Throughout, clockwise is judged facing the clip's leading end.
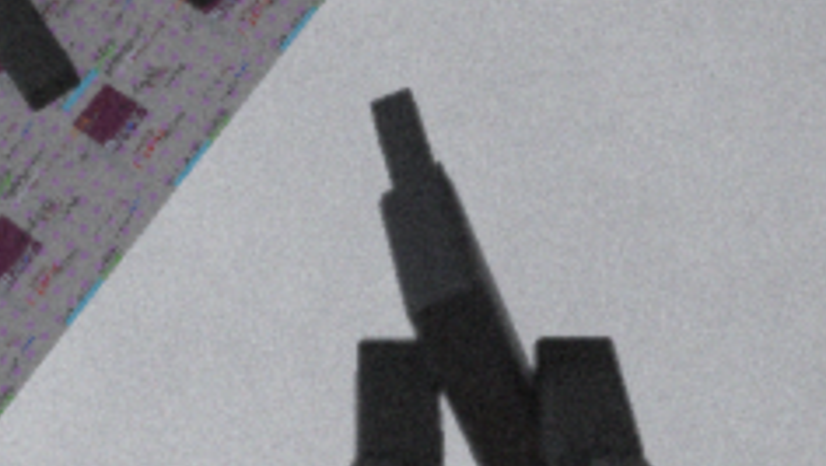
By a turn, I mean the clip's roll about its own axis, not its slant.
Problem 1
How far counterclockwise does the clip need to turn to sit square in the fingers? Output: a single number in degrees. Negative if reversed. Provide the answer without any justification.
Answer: 20

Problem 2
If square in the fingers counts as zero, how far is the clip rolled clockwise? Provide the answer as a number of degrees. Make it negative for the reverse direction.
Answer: 20
